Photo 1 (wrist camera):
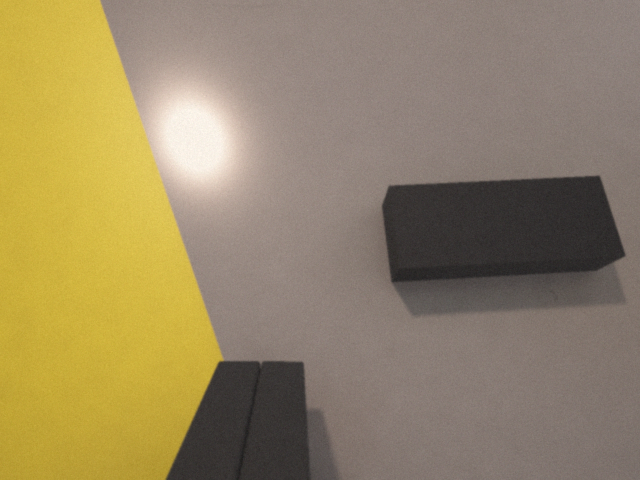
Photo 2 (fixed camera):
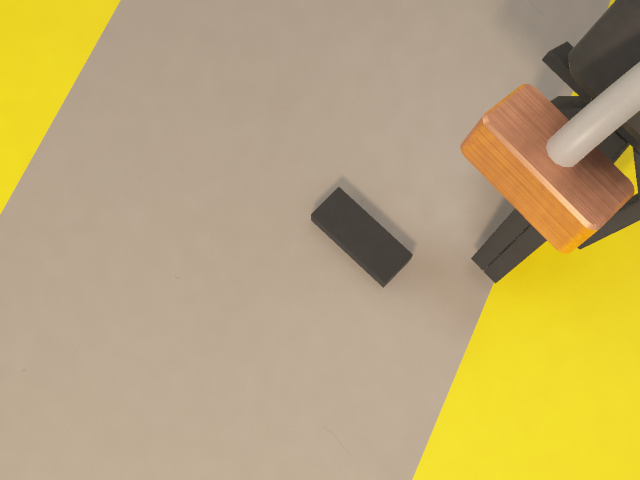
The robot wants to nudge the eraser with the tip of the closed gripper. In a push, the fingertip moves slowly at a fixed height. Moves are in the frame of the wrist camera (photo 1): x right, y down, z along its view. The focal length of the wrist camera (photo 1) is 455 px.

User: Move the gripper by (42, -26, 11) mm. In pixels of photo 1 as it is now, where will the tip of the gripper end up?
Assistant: (446, 266)

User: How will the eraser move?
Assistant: It slides, and turns clockwise by about 10° (seen from above).

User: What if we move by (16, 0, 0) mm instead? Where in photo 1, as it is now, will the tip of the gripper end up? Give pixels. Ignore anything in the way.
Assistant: (339, 398)

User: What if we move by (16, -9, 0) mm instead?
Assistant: (338, 353)
